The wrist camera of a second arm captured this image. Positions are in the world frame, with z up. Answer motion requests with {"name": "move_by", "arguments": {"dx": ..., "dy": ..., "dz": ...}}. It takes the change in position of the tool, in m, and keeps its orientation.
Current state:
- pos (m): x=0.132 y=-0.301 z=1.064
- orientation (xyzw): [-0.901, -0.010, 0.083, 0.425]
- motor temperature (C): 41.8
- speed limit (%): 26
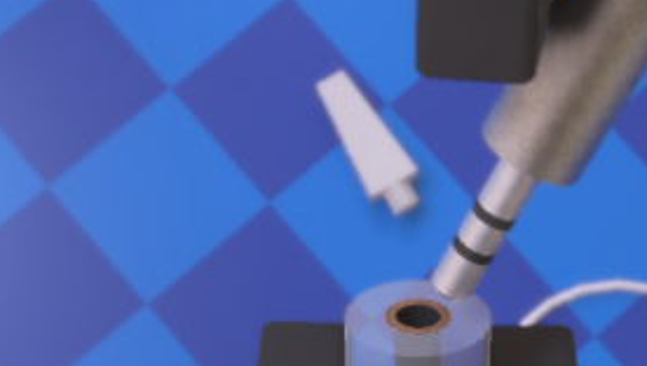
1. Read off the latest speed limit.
26%

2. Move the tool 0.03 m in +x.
{"name": "move_by", "arguments": {"dx": 0.030, "dy": 0.000, "dz": 0.000}}
